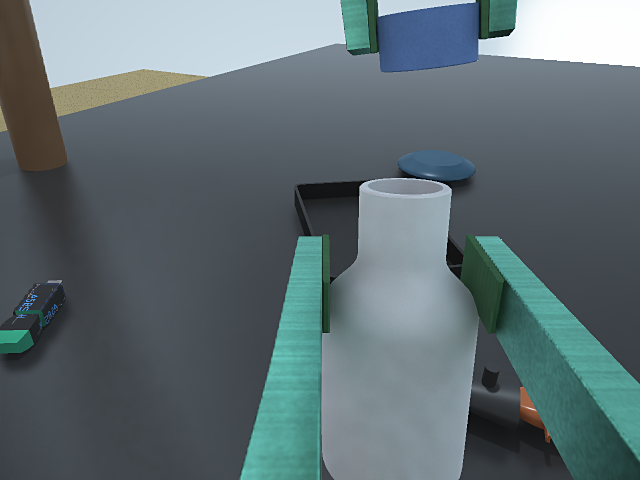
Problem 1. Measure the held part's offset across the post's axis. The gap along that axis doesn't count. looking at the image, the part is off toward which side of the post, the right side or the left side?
the right side

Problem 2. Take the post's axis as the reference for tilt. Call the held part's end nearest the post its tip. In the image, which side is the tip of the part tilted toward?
Right

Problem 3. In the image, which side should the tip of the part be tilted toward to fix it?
Left

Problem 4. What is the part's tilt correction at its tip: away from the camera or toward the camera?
The tip needs 5° toward the camera.

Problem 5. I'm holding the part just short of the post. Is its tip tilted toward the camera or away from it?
Away from the camera.

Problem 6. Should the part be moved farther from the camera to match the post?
No

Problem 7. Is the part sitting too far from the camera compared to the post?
Yes

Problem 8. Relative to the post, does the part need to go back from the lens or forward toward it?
Forward toward the lens, 30 mm.
